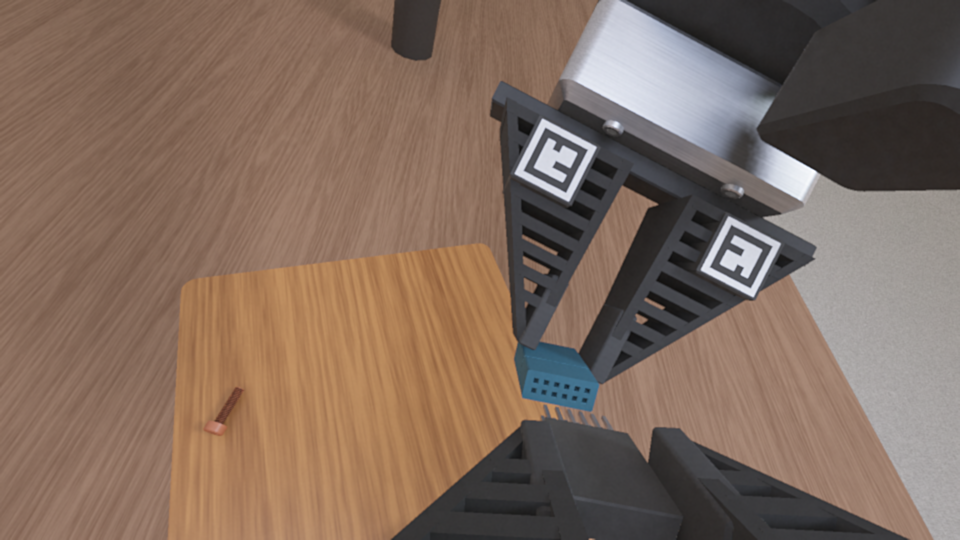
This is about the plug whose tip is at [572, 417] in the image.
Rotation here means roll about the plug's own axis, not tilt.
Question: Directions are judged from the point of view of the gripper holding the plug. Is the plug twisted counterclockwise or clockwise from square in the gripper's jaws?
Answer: clockwise
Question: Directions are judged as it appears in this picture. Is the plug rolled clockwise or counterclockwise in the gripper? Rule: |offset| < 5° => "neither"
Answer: clockwise
